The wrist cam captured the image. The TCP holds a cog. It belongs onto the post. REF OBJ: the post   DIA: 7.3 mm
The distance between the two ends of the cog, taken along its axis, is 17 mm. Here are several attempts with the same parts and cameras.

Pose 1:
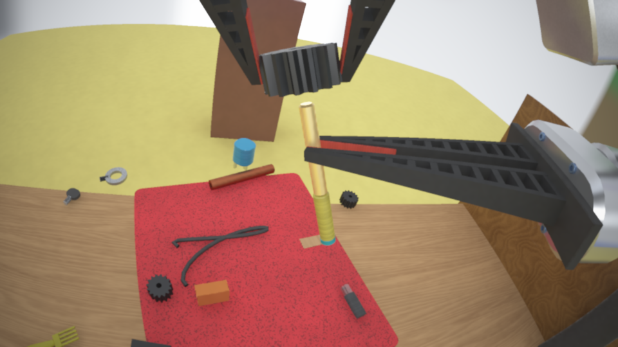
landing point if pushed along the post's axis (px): (306, 103)

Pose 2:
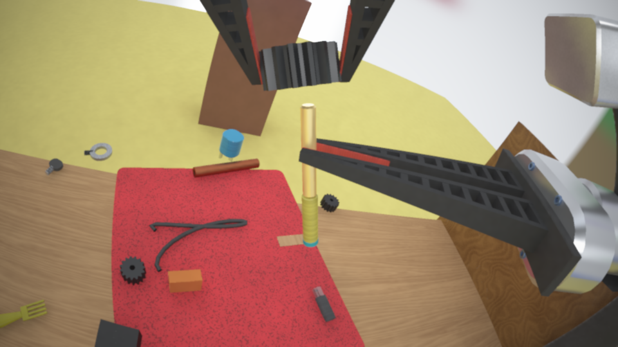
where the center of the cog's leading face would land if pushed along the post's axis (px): (302, 105)

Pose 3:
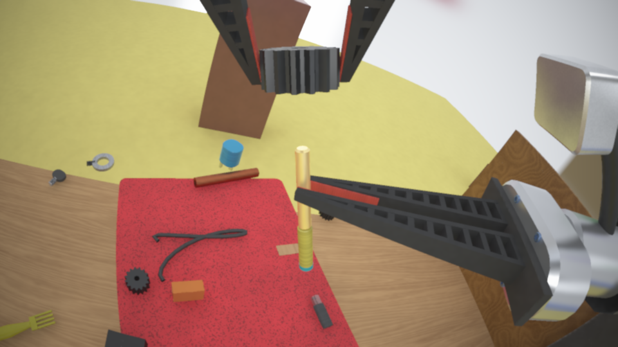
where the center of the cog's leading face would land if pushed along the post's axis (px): (302, 148)

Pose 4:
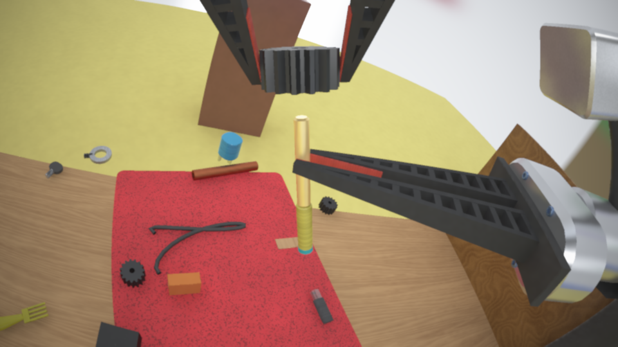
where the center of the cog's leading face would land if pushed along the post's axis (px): (301, 117)

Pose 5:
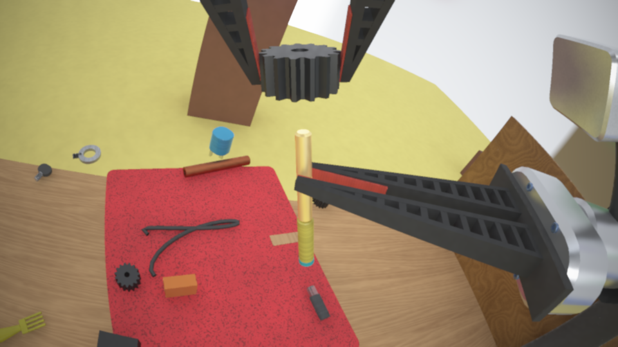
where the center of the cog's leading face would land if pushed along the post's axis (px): (301, 121)

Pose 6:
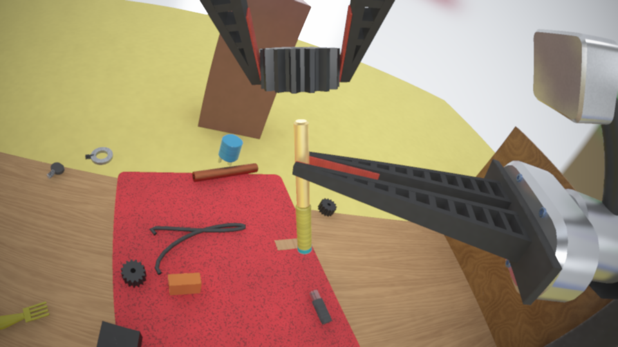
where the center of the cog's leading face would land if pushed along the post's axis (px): (301, 123)

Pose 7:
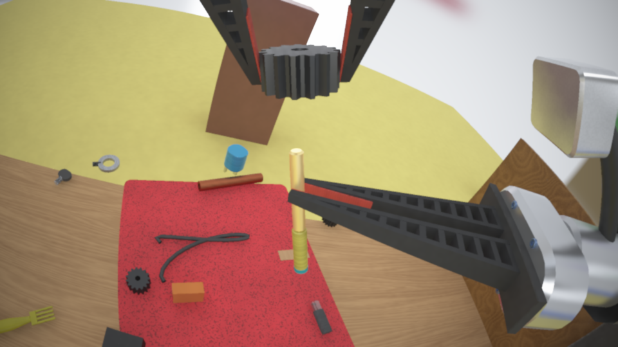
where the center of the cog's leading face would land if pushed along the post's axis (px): (302, 152)

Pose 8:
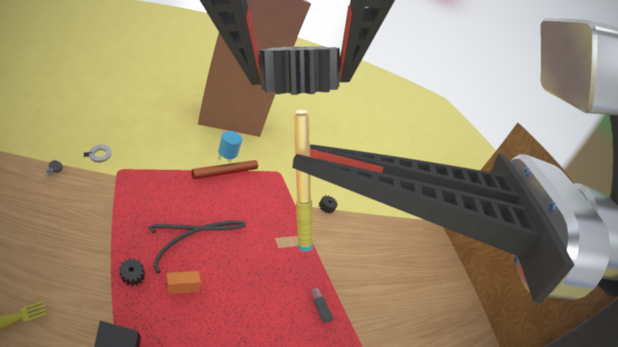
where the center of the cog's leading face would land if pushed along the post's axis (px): (301, 111)
